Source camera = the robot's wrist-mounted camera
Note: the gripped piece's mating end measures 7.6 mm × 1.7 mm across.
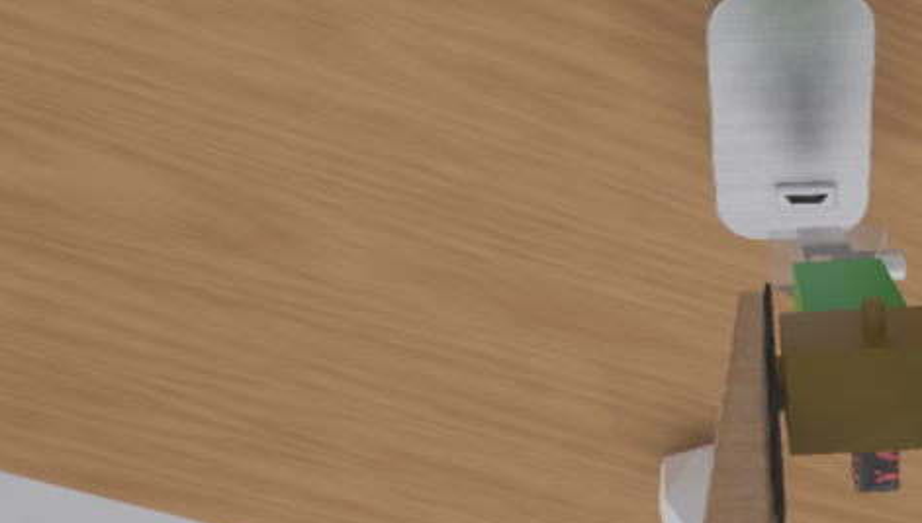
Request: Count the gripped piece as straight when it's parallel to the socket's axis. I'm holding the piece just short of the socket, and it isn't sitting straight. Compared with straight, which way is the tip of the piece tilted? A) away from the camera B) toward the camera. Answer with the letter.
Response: A

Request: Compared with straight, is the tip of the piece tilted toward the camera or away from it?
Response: The tip is tilted 18° away from the camera.

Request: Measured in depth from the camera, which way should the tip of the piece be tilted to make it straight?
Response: Toward the camera

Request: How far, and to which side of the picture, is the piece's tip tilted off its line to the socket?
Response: 3° to the left

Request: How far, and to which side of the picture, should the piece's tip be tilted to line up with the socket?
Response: 3° to the right

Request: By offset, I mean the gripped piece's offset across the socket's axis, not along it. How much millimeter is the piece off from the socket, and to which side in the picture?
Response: 1.3 mm to the right

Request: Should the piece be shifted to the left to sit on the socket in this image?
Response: Yes

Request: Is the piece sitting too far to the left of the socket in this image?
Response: No
